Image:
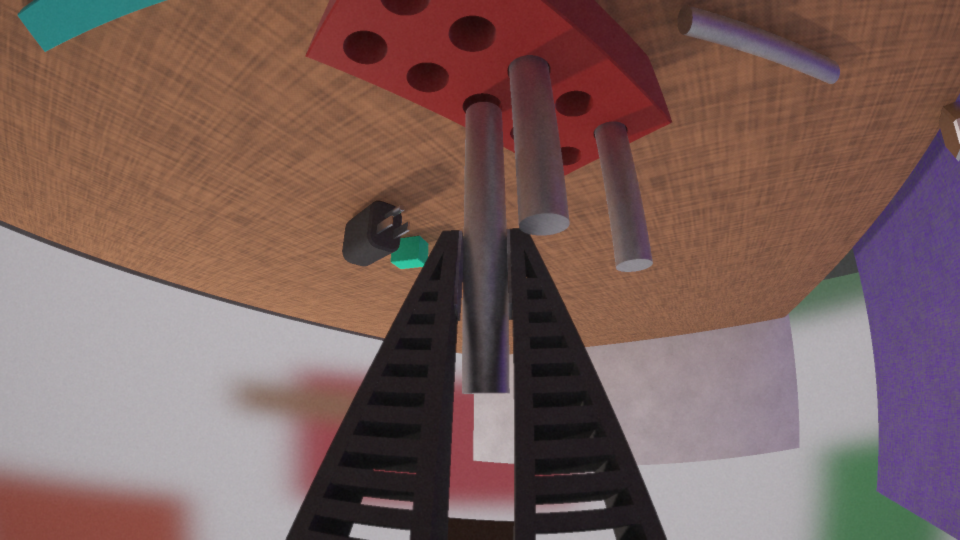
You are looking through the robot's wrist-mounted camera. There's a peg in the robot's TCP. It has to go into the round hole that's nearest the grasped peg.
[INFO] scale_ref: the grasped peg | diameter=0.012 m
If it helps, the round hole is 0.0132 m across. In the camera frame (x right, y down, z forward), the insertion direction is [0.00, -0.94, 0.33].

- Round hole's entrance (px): [482, 106]
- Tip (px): [483, 114]
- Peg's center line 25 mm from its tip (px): [484, 176]
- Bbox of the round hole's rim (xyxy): [462, 93, 501, 119]
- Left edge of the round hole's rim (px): [462, 107]
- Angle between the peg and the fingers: 20.7°
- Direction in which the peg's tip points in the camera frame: [0.00, -0.94, 0.33]
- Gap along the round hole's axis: 2.6 mm
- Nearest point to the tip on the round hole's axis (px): [482, 112]
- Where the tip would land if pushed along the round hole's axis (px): [483, 108]
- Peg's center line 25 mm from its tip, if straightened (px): [484, 176]
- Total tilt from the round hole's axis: 0.0°
